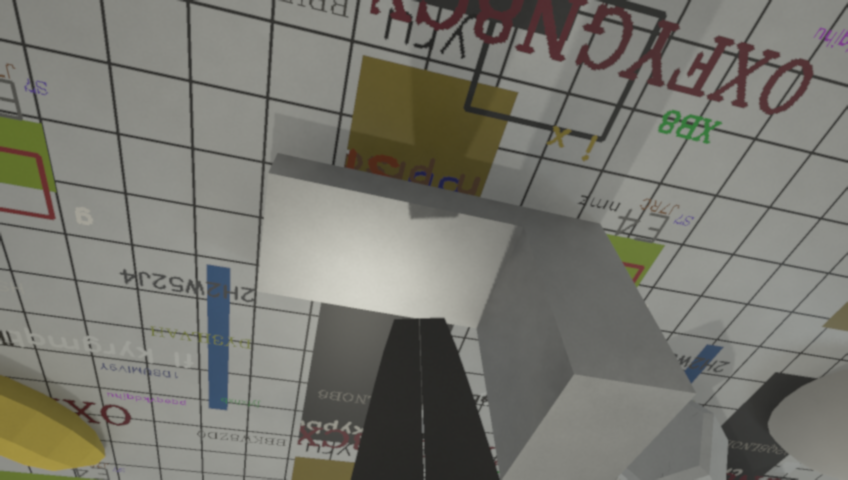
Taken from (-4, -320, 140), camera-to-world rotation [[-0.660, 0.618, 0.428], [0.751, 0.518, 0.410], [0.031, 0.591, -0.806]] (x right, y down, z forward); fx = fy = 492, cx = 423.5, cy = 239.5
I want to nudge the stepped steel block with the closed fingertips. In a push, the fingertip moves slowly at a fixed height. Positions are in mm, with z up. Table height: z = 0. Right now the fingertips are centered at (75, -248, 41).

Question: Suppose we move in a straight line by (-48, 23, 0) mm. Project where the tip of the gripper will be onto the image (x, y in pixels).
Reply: (602, 273)

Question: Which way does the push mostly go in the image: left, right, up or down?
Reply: right

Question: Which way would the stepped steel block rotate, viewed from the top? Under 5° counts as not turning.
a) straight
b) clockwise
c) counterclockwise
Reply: b

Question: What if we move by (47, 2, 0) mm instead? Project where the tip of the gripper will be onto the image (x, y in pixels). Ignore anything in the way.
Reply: (332, 410)

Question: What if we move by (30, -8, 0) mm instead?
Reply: (337, 373)
